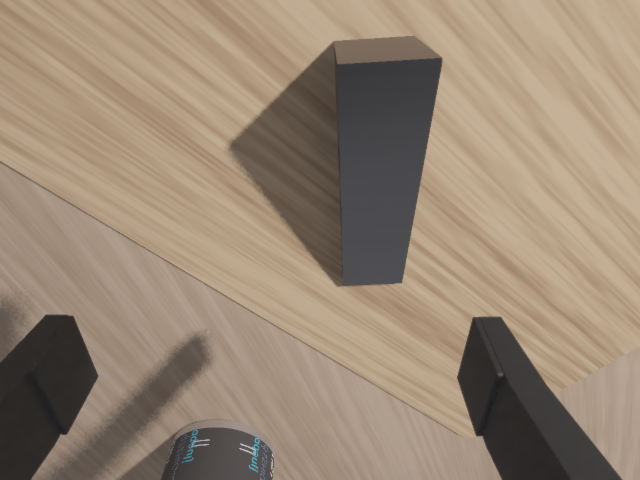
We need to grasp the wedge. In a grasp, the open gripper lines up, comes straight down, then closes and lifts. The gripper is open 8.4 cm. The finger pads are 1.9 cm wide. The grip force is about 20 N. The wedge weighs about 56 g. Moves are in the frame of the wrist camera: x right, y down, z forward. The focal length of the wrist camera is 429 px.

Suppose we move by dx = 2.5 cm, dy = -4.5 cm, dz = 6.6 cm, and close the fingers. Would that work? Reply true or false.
true

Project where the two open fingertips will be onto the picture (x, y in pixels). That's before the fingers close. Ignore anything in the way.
(249, 183) and (471, 184)
